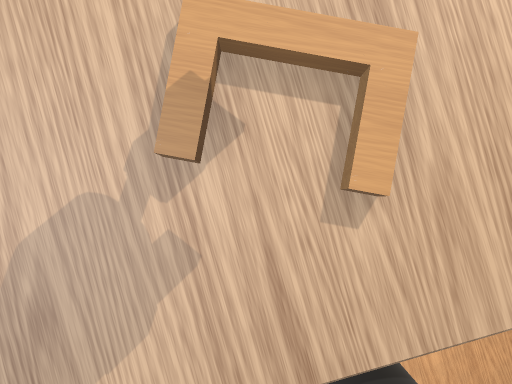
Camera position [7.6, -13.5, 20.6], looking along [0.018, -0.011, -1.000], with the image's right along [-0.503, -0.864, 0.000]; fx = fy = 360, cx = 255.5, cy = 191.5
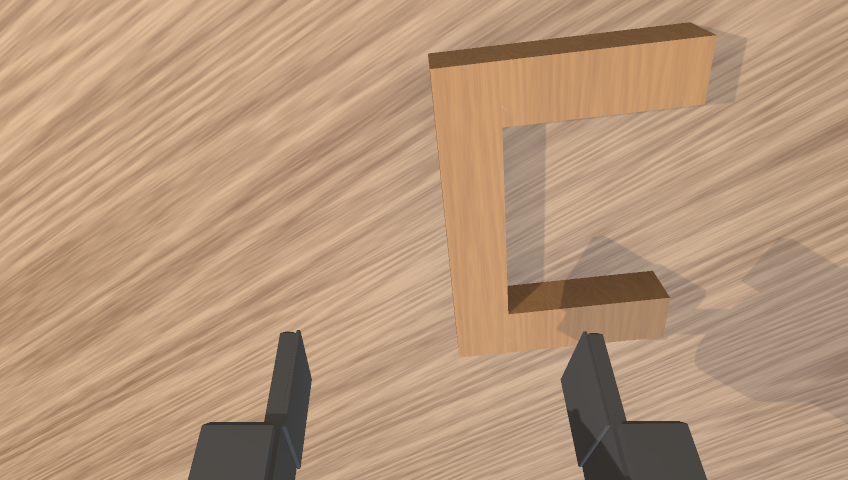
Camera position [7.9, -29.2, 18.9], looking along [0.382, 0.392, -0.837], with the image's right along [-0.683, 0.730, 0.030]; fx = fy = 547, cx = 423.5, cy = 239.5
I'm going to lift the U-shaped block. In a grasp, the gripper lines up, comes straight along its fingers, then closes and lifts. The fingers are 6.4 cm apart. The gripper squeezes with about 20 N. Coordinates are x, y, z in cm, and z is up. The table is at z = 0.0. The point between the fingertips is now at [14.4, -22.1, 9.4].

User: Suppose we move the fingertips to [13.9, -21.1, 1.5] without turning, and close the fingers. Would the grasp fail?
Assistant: No.

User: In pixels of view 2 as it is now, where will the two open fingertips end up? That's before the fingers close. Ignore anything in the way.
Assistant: [371, 203] and [545, 206]

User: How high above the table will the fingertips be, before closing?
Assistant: 1.5 cm
